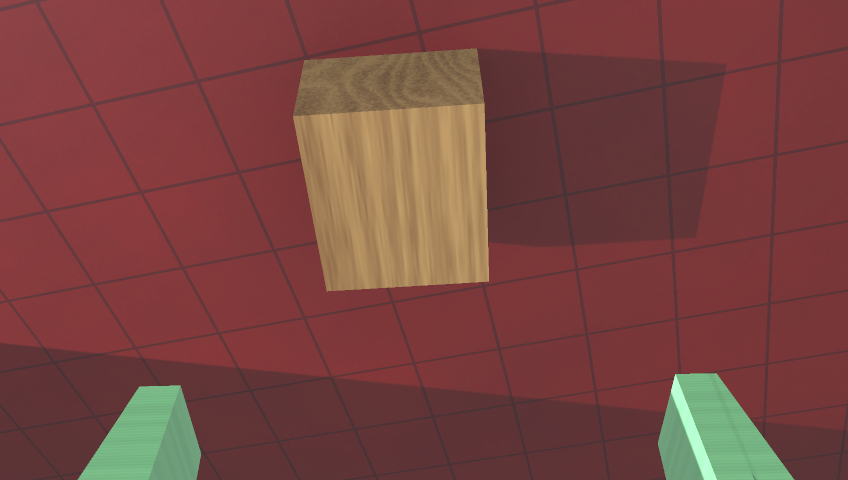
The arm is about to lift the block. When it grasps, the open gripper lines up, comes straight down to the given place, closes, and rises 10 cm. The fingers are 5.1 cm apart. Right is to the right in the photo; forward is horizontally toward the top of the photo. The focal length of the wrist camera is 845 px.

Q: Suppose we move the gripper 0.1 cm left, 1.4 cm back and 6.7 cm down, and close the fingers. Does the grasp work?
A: Yes.
